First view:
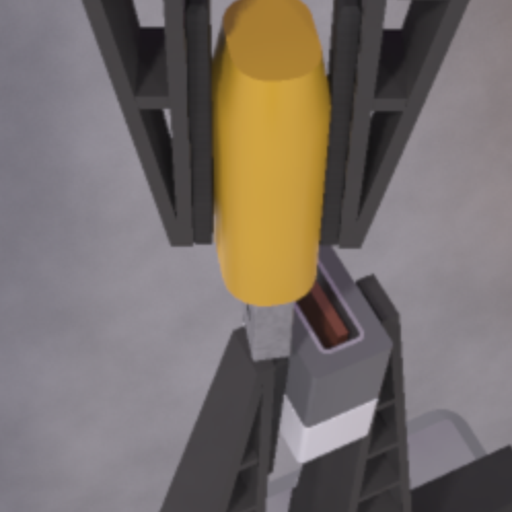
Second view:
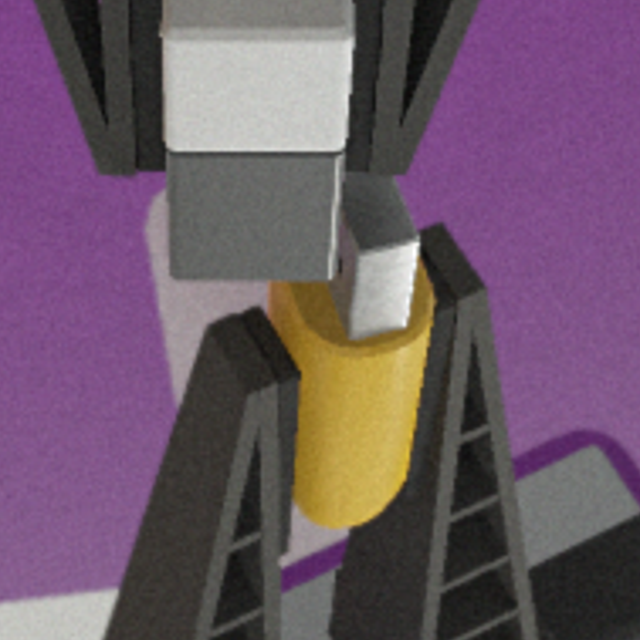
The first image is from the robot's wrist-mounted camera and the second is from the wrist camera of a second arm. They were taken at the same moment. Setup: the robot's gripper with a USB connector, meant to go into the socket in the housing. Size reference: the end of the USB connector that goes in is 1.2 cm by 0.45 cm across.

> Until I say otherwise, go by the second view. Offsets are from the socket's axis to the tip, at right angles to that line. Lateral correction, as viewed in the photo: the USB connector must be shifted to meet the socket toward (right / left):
Left

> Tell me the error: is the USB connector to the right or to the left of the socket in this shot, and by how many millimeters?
To the right, 7.4 millimeters

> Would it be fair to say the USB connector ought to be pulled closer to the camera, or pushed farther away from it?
pulled

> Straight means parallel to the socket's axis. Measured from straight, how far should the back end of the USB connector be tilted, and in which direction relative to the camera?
4.3°, toward the camera

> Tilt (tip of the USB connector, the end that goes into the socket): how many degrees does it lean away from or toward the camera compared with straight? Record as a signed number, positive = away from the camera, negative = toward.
-4.3°
